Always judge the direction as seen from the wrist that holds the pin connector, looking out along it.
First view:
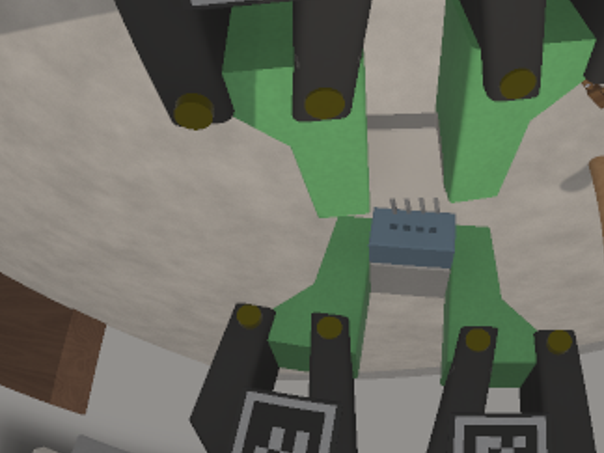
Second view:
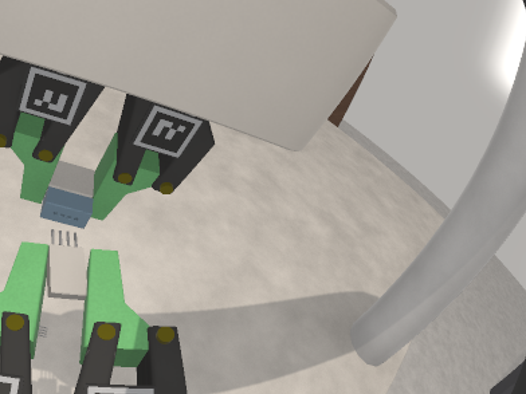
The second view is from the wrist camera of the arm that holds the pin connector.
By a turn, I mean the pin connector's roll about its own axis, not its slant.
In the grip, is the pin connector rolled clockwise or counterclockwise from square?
Clockwise
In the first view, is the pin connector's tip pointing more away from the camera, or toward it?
Away
